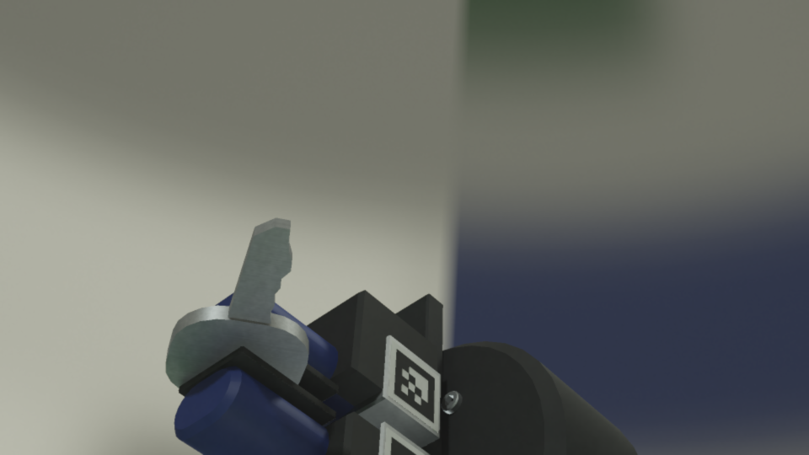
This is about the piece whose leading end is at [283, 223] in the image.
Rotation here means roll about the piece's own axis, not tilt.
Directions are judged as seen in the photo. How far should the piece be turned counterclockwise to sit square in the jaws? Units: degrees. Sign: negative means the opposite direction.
-6
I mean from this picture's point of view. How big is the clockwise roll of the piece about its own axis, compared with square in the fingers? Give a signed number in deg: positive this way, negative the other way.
-6
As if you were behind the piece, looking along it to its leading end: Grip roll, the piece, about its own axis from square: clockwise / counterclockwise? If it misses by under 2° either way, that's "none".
Clockwise
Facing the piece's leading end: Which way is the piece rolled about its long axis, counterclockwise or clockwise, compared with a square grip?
Counterclockwise
